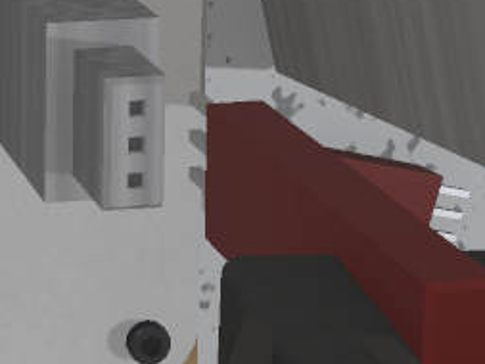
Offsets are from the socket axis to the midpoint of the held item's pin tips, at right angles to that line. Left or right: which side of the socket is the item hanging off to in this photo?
right

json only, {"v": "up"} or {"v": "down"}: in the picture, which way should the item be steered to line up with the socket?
{"v": "down"}

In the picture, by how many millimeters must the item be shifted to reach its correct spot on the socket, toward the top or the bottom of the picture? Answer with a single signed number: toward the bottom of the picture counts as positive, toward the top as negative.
+1.9 mm
